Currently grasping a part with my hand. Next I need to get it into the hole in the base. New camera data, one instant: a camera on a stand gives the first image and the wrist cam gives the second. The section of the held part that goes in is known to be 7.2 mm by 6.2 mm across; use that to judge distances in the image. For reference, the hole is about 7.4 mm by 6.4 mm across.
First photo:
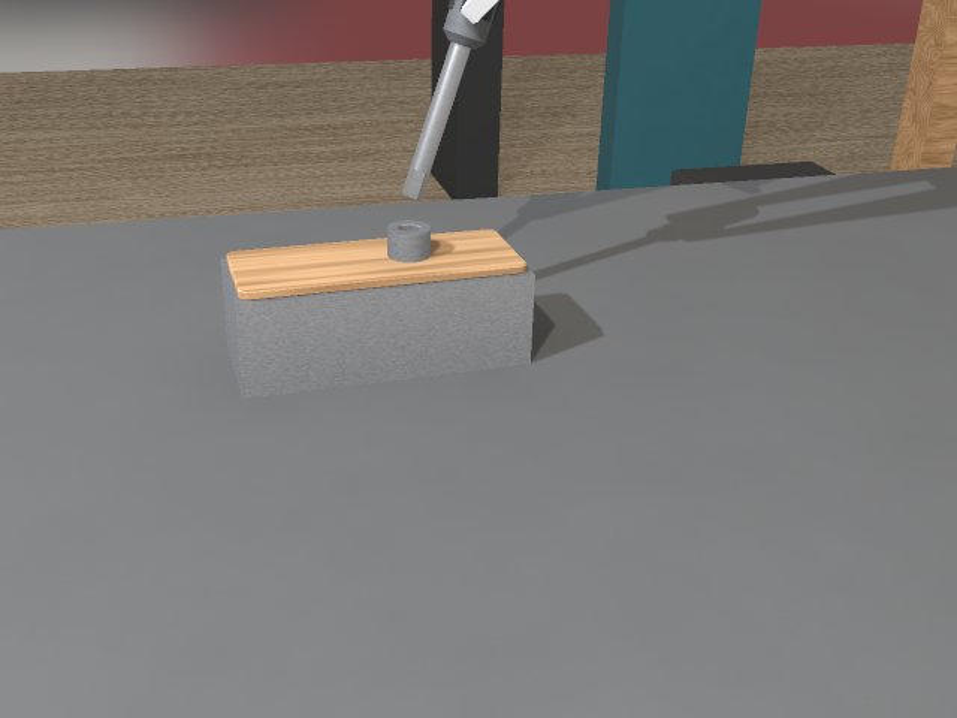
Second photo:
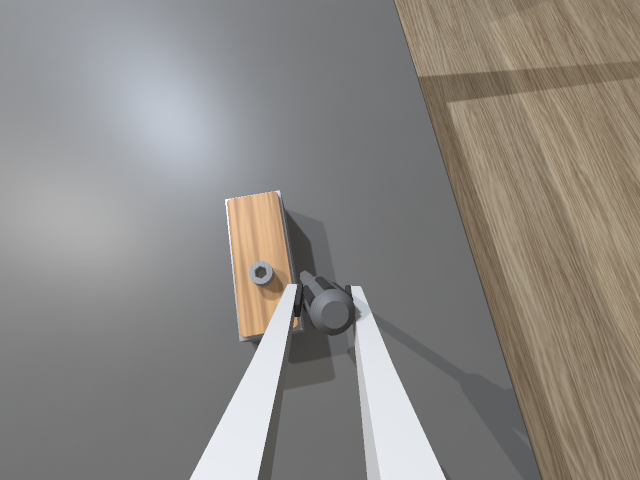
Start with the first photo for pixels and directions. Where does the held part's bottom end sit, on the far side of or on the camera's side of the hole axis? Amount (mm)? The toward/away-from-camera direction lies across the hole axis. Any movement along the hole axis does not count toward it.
27.6 mm to the far side
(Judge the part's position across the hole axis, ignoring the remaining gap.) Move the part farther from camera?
No
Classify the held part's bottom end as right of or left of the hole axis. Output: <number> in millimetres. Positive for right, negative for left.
0.6
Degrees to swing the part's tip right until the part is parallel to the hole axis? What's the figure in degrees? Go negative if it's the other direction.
18
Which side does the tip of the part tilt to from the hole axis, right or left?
left
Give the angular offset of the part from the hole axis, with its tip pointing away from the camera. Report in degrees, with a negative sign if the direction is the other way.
-11
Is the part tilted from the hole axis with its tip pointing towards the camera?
yes
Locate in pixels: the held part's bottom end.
(410, 197)
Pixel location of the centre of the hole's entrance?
(409, 227)
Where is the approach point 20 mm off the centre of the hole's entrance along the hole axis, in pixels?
(409, 168)
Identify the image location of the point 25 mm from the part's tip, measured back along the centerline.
(433, 129)
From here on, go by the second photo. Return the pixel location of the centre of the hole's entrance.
(260, 272)
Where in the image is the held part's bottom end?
(304, 276)
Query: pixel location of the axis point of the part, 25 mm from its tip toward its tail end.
(309, 282)
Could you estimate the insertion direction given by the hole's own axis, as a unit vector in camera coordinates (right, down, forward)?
[0.01, 0.31, 0.95]
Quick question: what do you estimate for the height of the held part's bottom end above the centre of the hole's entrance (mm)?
1.1
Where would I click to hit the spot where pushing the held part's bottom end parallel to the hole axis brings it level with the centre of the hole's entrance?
(304, 276)
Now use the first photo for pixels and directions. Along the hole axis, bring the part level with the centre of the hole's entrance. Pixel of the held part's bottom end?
(410, 200)
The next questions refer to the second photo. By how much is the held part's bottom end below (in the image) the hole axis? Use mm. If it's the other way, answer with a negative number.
2.7
